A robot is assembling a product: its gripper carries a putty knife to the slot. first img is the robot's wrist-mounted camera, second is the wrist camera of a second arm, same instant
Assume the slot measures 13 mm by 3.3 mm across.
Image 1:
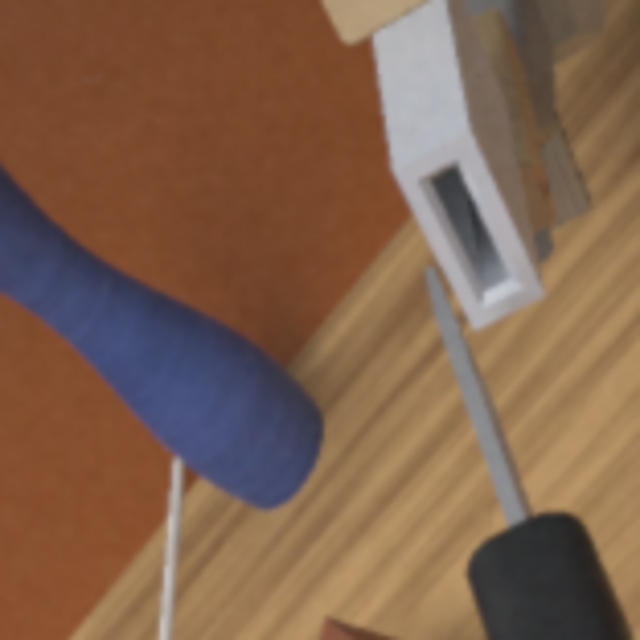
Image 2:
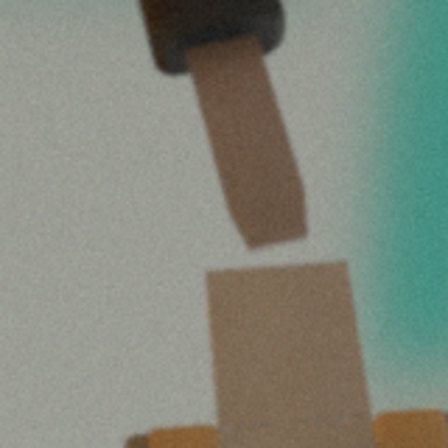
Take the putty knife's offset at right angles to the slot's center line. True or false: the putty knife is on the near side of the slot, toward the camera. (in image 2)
False
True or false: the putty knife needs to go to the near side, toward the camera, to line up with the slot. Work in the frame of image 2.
True
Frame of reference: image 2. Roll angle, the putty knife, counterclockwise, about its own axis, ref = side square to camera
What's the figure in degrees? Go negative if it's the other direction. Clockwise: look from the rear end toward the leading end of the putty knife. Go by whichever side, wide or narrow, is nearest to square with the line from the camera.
9
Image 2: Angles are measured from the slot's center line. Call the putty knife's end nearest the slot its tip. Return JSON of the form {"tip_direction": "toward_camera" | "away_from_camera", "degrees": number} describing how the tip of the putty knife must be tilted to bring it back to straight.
{"tip_direction": "toward_camera", "degrees": 6}
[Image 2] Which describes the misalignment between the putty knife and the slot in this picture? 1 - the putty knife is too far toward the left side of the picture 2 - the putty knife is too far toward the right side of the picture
2
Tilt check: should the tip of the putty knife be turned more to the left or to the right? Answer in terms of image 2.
left
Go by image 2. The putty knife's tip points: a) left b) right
b
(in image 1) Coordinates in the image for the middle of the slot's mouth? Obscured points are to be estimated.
[472, 235]
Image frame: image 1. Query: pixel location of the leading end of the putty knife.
[444, 303]
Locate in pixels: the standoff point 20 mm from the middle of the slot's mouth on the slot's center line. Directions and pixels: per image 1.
[493, 355]
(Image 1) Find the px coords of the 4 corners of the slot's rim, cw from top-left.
[429, 184], [458, 169], [512, 283], [485, 297]
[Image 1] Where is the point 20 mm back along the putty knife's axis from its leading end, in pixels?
[494, 444]
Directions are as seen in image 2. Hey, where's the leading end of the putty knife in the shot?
[279, 244]
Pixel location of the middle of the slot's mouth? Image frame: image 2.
[275, 288]
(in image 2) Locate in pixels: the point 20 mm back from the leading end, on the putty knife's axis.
[247, 137]
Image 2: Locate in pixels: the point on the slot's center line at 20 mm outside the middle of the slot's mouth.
[262, 180]
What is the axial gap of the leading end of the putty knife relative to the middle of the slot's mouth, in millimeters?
11
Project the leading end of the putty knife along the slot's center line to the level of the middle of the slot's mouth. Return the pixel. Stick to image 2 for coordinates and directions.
[286, 305]
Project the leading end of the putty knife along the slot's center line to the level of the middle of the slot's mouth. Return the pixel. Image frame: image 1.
[434, 237]
